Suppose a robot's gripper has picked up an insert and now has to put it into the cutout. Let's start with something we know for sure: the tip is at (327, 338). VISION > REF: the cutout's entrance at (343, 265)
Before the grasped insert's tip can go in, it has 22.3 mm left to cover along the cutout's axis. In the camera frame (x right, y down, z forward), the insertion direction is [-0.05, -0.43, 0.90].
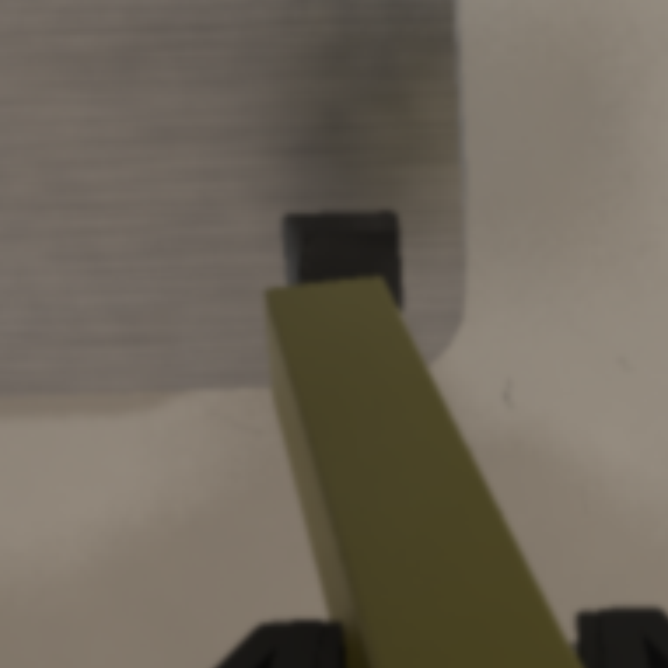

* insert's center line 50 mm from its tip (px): (396, 522)
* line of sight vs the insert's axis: 20°
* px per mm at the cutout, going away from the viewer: 7.4
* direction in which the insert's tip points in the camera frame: [-0.25, -0.28, 0.93]
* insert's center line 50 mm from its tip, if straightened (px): (283, 606)
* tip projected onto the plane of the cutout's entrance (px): (341, 253)
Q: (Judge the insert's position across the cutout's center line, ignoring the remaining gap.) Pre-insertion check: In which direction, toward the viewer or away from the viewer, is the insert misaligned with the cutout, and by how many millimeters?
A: Toward the viewer, 1.5 mm
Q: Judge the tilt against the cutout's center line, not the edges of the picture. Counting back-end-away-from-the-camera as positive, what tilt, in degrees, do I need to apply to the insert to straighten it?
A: 11 degrees
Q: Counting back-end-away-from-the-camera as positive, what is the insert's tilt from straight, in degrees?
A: -11 degrees
